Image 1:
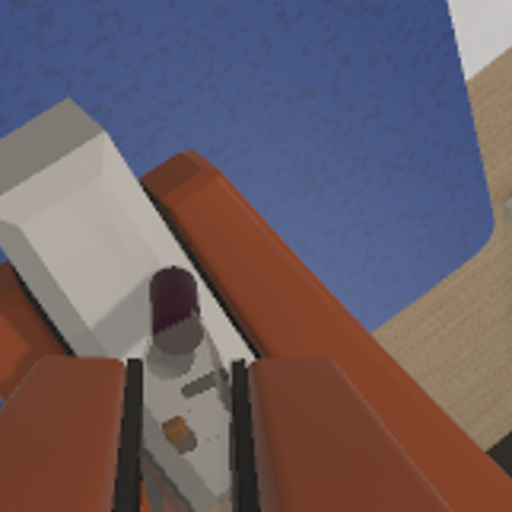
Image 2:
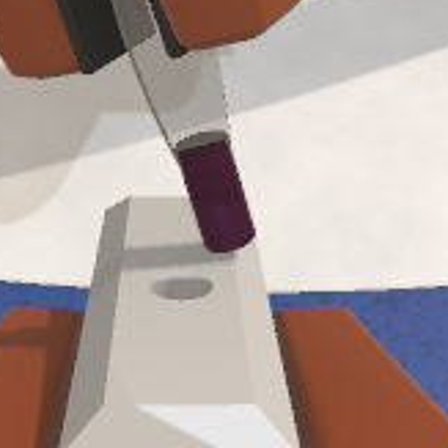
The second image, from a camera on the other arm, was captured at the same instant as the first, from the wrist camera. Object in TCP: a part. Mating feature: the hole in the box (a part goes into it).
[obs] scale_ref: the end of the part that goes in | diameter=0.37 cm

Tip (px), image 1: (173, 285)
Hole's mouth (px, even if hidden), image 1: (170, 357)
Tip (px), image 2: (230, 240)
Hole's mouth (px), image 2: (181, 286)
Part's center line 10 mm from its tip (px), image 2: (192, 113)
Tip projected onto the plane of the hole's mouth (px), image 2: (230, 250)
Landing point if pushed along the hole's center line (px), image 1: (170, 282)

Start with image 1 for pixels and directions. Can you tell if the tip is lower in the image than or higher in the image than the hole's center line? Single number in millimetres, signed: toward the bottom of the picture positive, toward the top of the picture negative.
-6.7

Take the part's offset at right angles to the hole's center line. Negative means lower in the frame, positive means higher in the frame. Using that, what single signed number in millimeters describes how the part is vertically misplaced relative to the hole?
+6.7 mm

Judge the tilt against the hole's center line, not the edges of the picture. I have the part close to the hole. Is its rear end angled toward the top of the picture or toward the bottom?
Bottom

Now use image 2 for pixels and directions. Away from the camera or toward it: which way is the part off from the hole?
away
